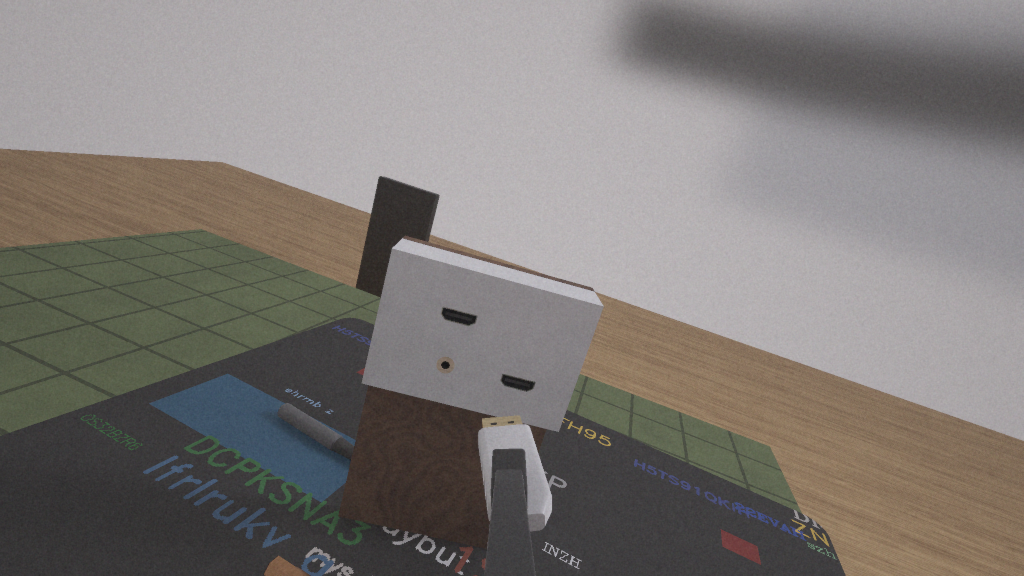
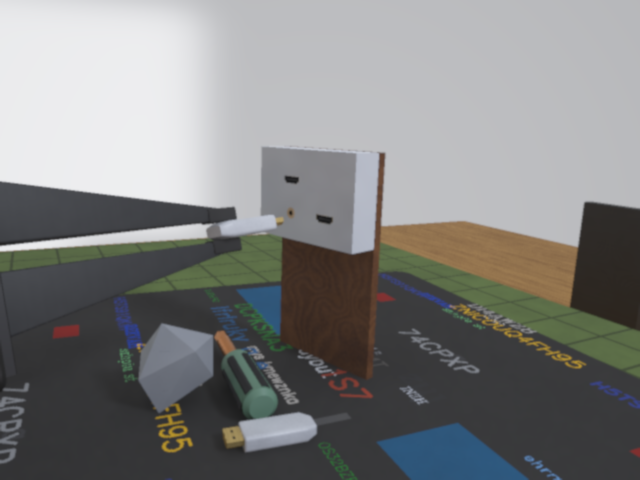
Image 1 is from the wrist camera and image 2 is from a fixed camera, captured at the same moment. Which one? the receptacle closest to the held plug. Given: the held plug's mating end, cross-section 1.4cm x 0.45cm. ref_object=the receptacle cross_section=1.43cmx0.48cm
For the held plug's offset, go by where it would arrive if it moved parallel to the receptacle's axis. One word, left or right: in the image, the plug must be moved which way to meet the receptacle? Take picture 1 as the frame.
right
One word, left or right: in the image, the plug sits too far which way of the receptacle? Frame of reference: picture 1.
left
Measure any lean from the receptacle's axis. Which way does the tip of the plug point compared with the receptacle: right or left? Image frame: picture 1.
Left
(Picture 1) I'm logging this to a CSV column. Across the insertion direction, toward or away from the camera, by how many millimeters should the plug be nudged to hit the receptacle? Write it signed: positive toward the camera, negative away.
-2.7
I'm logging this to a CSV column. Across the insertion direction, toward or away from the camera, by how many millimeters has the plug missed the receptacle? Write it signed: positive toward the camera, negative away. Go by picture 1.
2.7
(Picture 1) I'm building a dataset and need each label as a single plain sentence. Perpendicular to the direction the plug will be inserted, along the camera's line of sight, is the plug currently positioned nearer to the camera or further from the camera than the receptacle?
It is positioned nearer to the camera.
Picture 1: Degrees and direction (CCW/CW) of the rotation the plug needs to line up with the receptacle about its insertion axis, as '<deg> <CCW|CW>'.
16 CW
